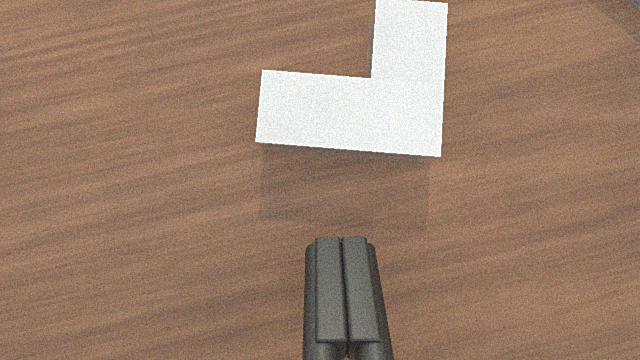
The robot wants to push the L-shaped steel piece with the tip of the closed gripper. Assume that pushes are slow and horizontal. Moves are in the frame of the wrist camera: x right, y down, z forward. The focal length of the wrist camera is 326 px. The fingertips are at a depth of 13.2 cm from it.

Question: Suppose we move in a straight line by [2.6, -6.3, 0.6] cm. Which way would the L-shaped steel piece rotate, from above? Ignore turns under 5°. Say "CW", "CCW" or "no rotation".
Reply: CCW
